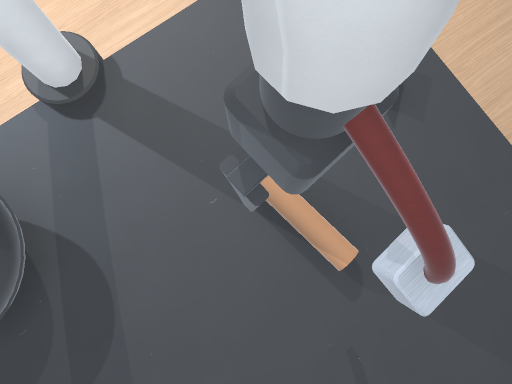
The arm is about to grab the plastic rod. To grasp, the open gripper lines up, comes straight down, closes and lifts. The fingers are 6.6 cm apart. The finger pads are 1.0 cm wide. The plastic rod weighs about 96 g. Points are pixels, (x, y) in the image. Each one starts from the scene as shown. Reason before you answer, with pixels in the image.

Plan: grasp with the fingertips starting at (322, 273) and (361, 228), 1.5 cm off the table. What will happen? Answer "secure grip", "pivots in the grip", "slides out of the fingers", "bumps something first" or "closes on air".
Way in: clear.
The fingers overlap it by 1.6 cm from their tips.
Width at the pads: 3.0 cm
Once gripped, the pads press on it head-on.
Weight: about 96 g
Center of mass: (299, 214), 6.0 cm horizontally from the middle of where it's gripped
The pads can hold that.
Answer: secure grip

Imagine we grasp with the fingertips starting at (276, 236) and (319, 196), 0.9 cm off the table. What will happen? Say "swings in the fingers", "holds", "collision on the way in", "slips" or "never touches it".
Way in: clear.
The fingers overlap it by 2.2 cm from their tips.
Width at the pads: 3.0 cm
Once gripped, the pads press on it head-on.
Weight: about 96 g
Center of mass: (299, 214), 0.0 cm horizontally from the middle of where it's gripped
The pads can hold that.
Answer: holds

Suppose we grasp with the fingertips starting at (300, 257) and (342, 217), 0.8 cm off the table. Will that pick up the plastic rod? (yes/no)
Way in: clear.
The fingers overlap it by 2.2 cm from their tips.
Width at the pads: 3.0 cm
Once gripped, the pads press on it head-on.
Weight: about 96 g
Center of mass: (299, 214), 3.5 cm horizontally from the middle of where it's gripped
The pads can hold that.
Answer: yes
